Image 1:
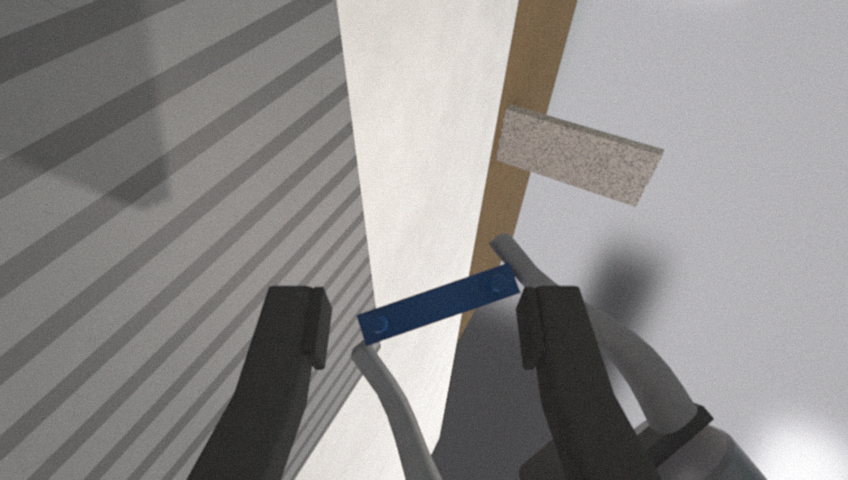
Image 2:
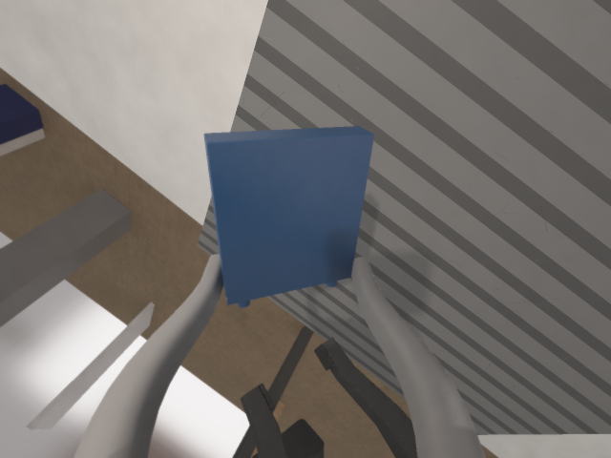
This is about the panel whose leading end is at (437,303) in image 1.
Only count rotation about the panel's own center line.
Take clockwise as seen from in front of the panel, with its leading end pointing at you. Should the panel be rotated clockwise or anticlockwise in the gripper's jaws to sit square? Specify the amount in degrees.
Anticlockwise, 19°
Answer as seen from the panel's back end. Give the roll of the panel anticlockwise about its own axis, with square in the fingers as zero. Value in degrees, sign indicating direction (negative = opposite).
19
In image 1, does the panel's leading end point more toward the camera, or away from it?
Toward
